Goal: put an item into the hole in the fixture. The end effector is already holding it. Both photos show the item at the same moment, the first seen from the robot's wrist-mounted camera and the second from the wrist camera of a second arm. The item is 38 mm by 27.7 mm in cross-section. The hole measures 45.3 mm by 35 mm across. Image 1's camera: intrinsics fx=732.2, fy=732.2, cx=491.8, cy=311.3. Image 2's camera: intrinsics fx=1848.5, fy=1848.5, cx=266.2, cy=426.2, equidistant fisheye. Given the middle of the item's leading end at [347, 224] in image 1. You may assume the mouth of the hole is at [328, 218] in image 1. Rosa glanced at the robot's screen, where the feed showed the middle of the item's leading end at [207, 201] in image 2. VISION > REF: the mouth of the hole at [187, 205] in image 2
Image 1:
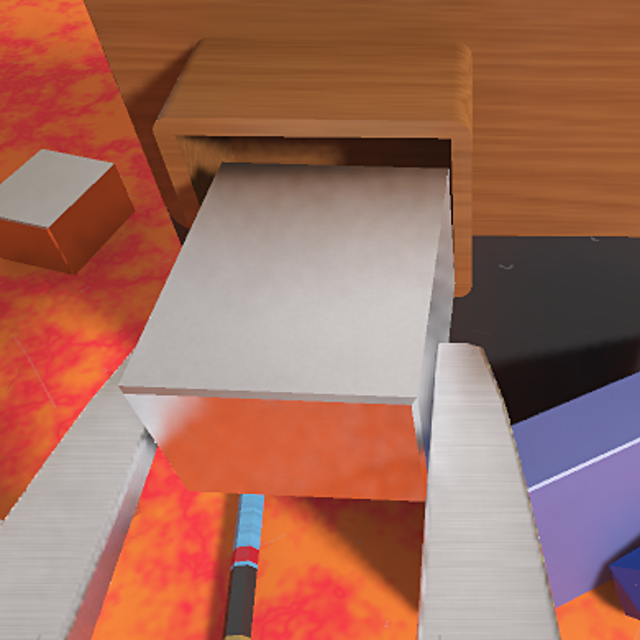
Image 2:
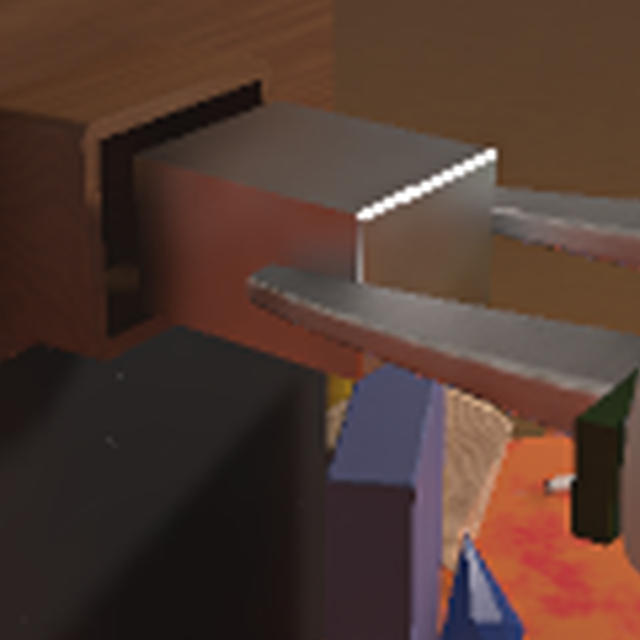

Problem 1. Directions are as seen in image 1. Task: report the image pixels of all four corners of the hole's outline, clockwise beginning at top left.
[174, 135], [451, 138], [454, 285], [227, 284]

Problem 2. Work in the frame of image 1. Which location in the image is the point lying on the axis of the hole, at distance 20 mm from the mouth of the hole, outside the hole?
[312, 298]

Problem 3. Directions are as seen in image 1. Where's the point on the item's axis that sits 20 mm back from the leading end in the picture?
[326, 307]

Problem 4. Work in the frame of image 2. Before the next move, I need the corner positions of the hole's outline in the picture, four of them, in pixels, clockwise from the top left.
[97, 140], [262, 78], [266, 261], [108, 341]

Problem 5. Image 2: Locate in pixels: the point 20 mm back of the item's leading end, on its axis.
[298, 226]

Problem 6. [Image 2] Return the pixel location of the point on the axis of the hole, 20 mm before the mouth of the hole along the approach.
[282, 225]

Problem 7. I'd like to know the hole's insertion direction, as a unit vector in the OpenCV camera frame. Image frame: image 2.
[-0.81, -0.24, 0.53]

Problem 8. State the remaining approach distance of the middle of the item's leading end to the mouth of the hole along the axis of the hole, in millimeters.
1.5 mm

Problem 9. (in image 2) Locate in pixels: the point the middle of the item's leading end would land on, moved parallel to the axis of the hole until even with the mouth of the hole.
[200, 200]

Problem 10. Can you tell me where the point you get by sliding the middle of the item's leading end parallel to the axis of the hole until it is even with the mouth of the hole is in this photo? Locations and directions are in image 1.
[348, 218]

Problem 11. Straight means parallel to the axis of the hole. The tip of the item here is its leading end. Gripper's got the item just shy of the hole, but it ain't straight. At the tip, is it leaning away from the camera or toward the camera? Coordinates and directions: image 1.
Toward

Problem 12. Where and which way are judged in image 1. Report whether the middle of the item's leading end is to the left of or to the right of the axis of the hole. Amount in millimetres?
right, 3.5 mm

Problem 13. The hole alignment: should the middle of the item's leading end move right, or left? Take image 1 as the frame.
left

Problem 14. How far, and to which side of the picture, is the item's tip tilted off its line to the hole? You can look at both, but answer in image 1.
3° to the right

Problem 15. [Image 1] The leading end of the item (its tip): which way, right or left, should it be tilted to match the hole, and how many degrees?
Left, 3°

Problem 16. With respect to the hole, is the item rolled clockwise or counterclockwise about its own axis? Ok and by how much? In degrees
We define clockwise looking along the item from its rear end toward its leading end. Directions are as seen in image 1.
counterclockwise, 1°
